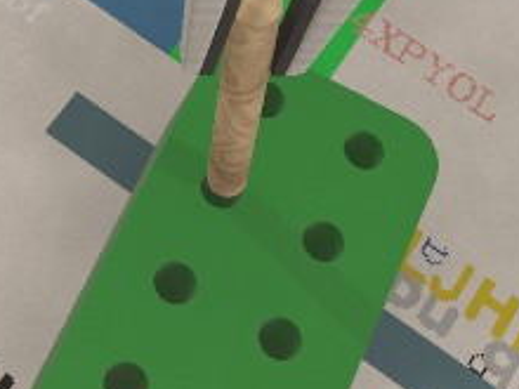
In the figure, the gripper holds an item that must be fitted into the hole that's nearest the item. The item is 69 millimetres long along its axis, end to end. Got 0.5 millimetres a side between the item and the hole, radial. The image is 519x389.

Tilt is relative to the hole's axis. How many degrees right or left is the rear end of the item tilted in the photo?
13° left.
